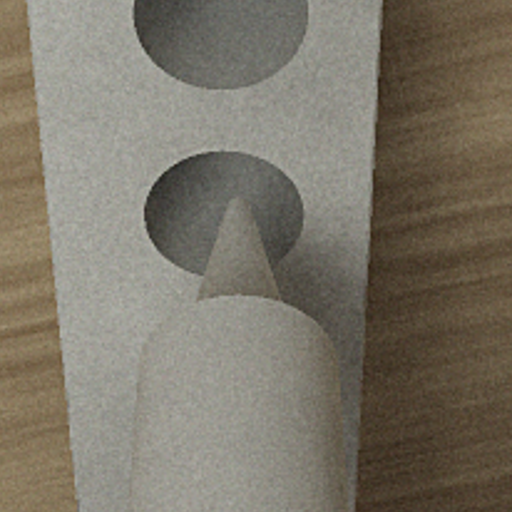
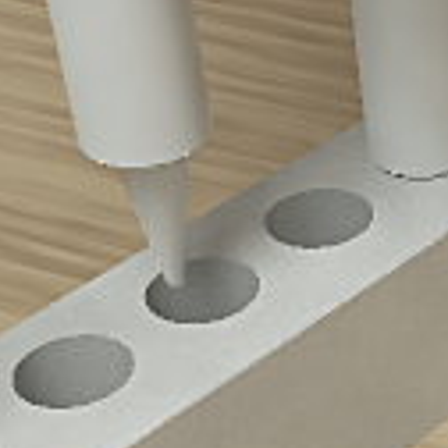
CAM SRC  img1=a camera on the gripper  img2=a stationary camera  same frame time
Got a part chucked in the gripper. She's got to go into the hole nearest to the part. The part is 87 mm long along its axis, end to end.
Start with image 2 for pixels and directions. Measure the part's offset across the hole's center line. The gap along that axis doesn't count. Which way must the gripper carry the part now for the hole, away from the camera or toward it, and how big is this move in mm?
Away from the camera, 0.7 mm.

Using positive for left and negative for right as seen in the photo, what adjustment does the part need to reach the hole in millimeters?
-3.5 mm

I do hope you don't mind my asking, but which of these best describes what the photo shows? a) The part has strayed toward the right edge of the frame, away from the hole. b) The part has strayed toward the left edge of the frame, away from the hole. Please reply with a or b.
b

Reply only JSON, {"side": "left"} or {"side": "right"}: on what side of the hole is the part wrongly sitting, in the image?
{"side": "left"}
